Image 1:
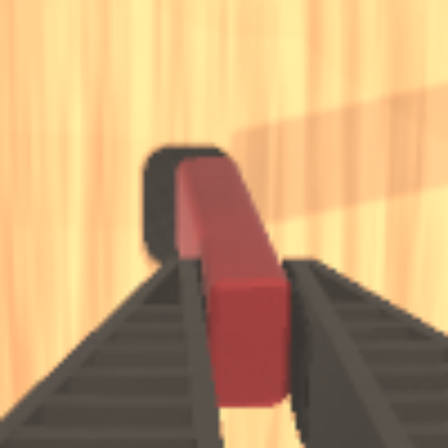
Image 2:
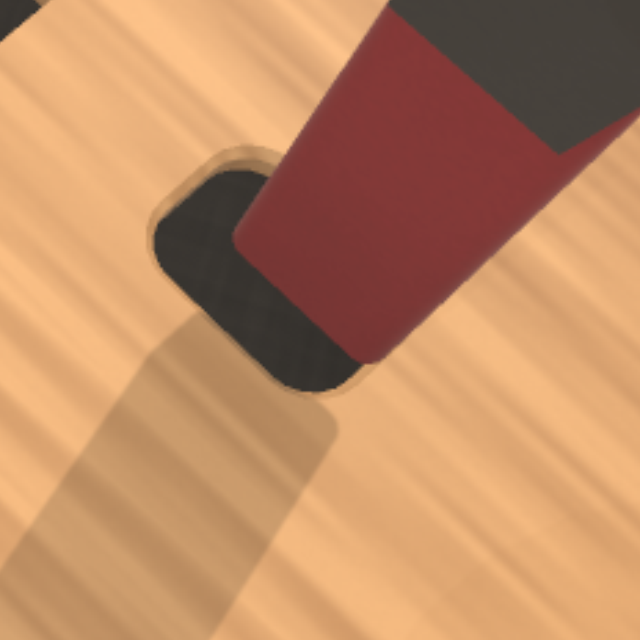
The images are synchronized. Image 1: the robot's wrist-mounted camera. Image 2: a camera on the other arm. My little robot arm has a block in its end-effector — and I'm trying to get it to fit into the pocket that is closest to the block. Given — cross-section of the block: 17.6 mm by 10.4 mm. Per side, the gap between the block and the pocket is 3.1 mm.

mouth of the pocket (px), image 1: [189, 209]
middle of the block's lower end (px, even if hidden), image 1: [206, 205]
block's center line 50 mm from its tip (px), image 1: [238, 307]
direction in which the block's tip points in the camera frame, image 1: [-0.04, -0.24, 0.97]
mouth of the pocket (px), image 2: [282, 269]
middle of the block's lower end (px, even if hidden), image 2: [332, 271]
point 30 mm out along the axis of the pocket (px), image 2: [399, 124]
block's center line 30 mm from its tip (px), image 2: [457, 124]
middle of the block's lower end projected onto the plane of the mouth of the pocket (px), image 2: [293, 315]
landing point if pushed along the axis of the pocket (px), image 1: [204, 189]
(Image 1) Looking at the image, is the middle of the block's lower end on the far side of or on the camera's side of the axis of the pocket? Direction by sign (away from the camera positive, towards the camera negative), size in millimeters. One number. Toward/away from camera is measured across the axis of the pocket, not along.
-3.6
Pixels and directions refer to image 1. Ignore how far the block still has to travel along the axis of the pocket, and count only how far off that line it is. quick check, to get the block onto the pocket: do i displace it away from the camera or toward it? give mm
away from the camera, 3.6 mm
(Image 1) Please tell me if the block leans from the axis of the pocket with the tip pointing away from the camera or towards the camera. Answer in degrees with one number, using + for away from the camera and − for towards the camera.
-0.5
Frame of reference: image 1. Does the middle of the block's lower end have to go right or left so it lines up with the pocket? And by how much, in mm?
left, 3.3 mm
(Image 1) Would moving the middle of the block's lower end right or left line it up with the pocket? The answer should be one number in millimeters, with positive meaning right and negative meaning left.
-3.3
